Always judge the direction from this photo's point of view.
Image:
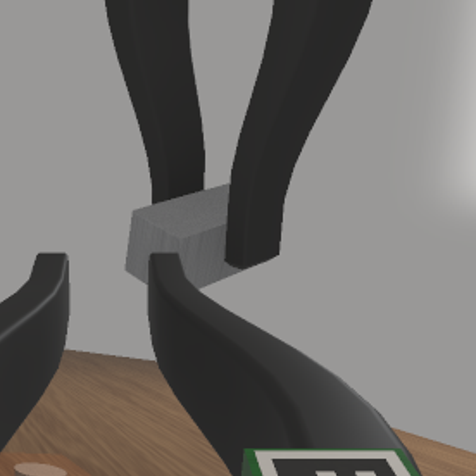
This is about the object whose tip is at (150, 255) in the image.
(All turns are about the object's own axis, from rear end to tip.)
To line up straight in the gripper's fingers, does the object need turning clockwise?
No
